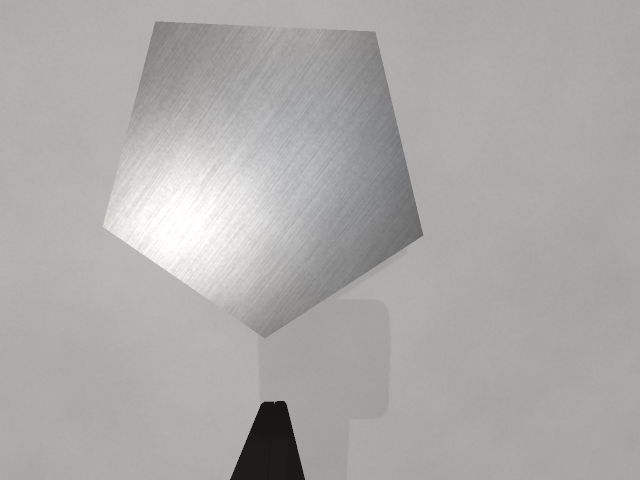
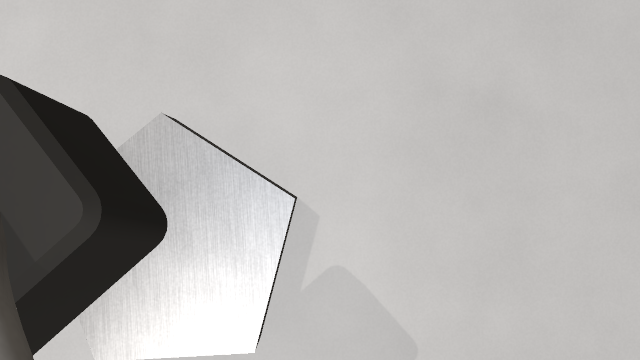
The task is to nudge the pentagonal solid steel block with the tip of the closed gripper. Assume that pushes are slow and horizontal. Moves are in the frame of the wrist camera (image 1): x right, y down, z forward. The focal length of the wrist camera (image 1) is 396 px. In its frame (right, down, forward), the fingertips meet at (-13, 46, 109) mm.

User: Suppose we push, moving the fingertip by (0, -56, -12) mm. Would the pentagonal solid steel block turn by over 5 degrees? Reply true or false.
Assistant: false
